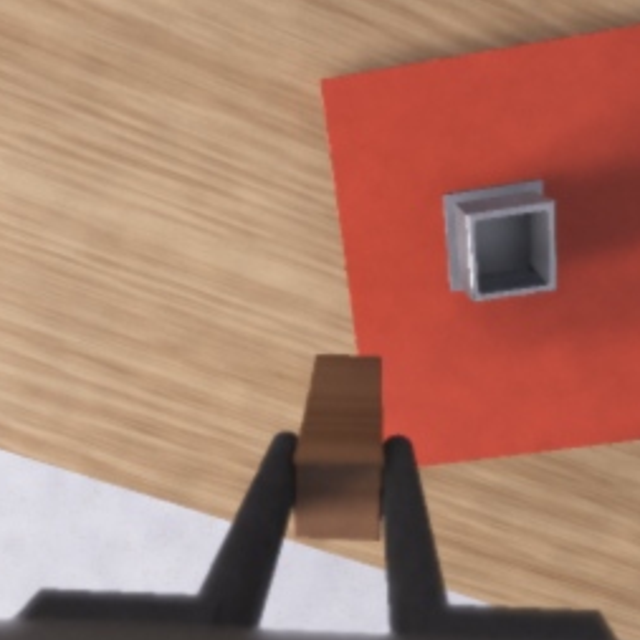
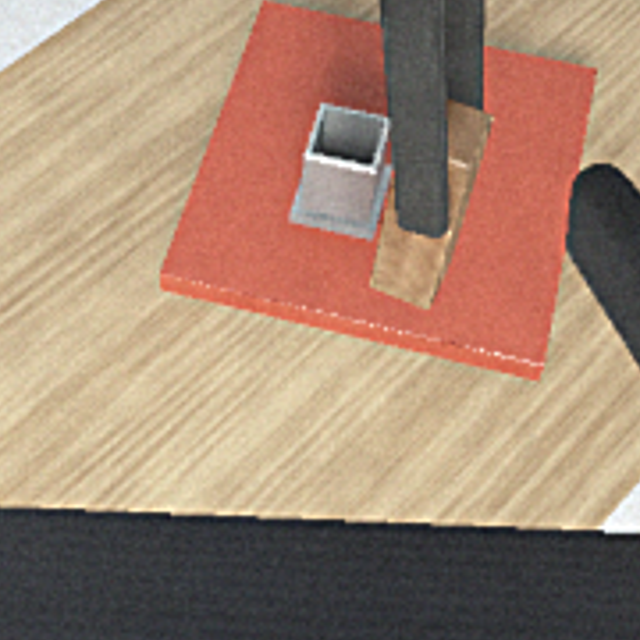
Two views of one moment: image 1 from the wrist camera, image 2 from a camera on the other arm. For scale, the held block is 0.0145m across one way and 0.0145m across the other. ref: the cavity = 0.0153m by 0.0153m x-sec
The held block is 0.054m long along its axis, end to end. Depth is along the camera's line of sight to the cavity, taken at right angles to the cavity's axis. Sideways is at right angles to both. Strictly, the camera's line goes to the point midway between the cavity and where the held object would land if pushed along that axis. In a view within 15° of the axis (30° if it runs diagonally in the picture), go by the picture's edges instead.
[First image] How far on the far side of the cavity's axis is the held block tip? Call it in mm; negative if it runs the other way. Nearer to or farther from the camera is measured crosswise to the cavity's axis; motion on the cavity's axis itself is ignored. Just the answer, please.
+13.0
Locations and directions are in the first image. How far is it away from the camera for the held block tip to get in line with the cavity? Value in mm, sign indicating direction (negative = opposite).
-13.0
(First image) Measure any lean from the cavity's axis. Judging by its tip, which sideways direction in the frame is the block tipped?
Right
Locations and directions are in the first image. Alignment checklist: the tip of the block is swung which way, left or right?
right
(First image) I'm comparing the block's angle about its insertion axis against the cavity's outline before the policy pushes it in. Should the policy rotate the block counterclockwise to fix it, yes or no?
Yes.
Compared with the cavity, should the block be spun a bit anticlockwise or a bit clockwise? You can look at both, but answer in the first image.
anticlockwise
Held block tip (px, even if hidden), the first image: (347, 385)
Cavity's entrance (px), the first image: (512, 253)
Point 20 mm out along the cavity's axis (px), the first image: (533, 271)
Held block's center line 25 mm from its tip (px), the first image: (343, 431)
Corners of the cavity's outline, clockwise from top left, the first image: (473, 220), (549, 209), (550, 284), (478, 295)
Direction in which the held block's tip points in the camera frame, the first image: [0.05, -0.48, 0.88]
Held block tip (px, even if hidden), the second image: (410, 275)
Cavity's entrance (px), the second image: (348, 136)
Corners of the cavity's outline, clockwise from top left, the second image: (325, 107), (385, 120), (372, 166), (310, 152)
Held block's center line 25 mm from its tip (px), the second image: (426, 212)
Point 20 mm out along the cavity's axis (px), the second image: (355, 81)
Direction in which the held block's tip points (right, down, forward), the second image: [-0.02, 0.54, 0.84]
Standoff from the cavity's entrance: 2.5 mm
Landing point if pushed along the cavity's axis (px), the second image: (408, 281)
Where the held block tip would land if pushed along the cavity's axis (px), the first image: (347, 381)
